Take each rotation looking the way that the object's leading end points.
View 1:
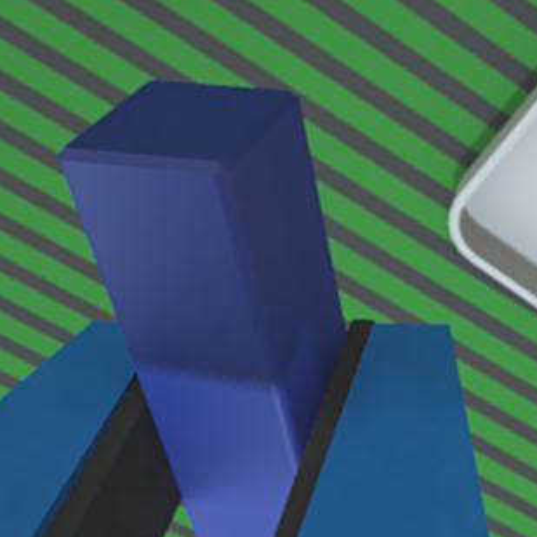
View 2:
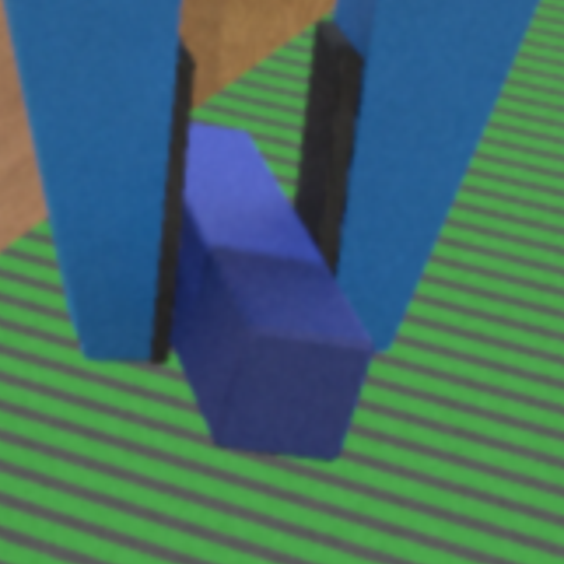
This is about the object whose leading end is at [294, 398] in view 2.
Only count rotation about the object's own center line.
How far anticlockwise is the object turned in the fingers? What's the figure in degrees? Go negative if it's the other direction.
10
